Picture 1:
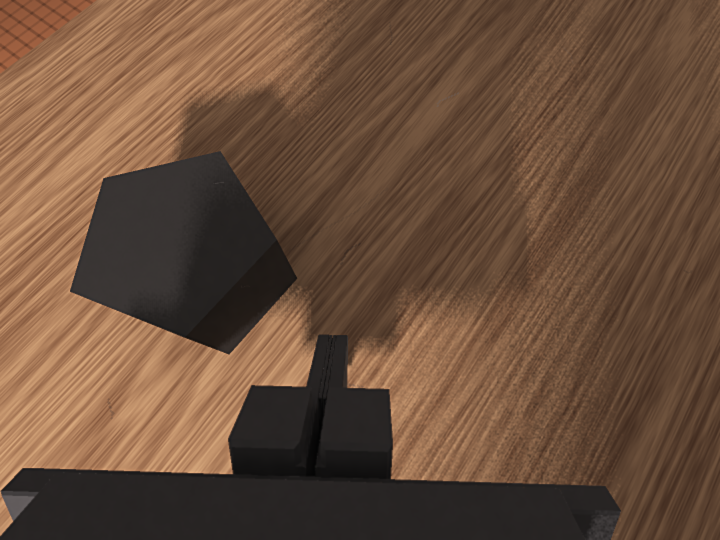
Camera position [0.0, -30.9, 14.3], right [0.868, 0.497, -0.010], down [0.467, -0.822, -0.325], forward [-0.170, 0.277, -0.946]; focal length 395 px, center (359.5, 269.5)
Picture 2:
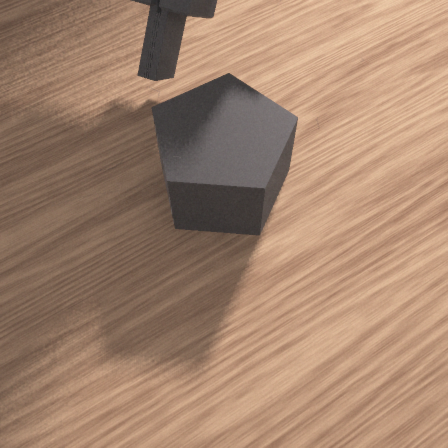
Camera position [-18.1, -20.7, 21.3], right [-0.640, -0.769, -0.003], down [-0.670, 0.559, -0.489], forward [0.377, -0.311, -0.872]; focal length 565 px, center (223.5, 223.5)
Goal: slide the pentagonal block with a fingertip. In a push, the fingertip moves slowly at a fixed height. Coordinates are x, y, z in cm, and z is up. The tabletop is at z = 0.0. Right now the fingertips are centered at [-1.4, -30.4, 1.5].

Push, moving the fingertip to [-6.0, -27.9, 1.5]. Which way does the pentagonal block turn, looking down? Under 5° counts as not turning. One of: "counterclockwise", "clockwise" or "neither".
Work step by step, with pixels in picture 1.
The push goes from [333, 367] to [259, 236].
In picture 1, it goes mostly up.
The center of mass is at [196, 257]. Projected to the push's height, it's at [200, 261].
The push's line passes right of the center of mass.
Pushing up, right of the center of mass, turns it counterclockwise.
Answer: counterclockwise

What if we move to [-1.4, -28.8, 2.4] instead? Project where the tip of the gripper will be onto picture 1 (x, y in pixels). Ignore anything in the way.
[358, 317]
